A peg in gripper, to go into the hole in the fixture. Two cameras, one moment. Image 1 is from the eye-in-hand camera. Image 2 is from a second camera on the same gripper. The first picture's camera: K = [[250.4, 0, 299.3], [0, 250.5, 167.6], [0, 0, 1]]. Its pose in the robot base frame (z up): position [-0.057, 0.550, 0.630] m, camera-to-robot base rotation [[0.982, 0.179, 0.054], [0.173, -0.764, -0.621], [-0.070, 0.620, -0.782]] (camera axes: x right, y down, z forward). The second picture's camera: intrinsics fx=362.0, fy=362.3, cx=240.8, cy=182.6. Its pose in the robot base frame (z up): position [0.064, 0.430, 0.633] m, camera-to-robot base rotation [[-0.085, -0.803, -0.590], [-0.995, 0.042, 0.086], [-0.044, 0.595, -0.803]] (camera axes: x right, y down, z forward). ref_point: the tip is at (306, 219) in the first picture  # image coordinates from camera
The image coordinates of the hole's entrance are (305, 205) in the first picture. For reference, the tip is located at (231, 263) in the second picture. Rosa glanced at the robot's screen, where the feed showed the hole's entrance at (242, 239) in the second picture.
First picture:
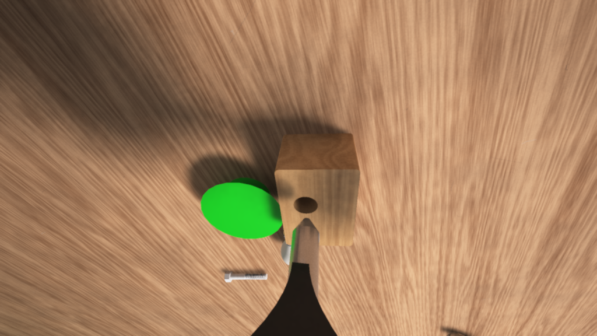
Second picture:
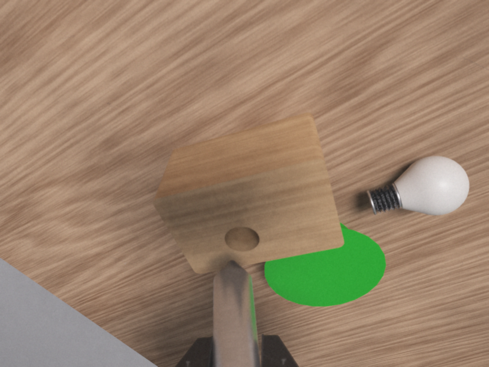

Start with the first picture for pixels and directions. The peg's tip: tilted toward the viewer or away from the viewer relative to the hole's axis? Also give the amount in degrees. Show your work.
Tip at (306, 219)
20 mm back along its center line: (304, 255)
If it were straight, that would be at (304, 252)
The difference has a component of 2.5 px away from the viewer
At about 1.19 px/mm, that's 2.5 / 1.19 = 2.1 mm
Its rear end leans asin(2.1 / 20) = 6° that way, so its tip points toward the viewer
=> Toward, 6°

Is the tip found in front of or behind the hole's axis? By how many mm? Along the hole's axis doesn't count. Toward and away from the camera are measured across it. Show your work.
The first picture: tip at (306, 219), hole at (305, 205)
The second picture: tip at (231, 263), hole at (242, 239)
Let g be the gap along the axis, d the offset away from the first picture's camera, and s the offset to the right in the first picture
s ≈ 1.1 mm
In the first picture it looks 7.6 mm out along the axis: 0.73 g + 0.68 d = 7.6
In the second picture it looks -3.3 mm across the axis (right is positive): 0.96 d - 0.27 s = -3.3
Solving: g = 13.3 mm, d = -3.1 mm
=> In front, 3.1 mm

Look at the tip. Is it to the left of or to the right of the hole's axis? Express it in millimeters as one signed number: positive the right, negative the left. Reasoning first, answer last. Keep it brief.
Tip at (306, 219), hole at (305, 205)
Gap along the axis ≈ 13.3 mm
Pushed straight in, it lands at (307, 201)
Its miss has a component of 1.9 px to the right
Scale that way ≈ 1.72 px/mm
Offset = 1.9 / 1.72 = 1.1 mm
=> +1.1
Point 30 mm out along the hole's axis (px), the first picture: (302, 250)
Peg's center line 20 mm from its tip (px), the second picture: (234, 309)
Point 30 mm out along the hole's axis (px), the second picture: (238, 302)
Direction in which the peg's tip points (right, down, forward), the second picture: [-0.06, -0.57, 0.82]
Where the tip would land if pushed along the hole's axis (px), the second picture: (234, 238)

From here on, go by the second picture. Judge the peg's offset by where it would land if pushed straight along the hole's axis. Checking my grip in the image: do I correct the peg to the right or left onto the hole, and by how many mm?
Right, 3.3 mm

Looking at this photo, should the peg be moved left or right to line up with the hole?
It should be moved right.
